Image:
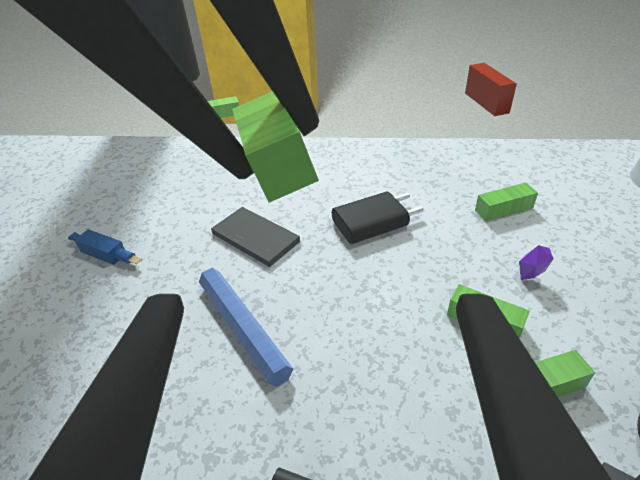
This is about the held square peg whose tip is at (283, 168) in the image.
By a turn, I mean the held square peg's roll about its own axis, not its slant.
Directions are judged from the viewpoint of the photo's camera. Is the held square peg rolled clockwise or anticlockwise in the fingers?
Clockwise

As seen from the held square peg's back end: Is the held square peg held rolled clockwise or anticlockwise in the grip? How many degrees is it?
Anticlockwise, 12°

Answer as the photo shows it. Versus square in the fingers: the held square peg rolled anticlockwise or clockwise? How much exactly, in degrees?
Clockwise, 12°
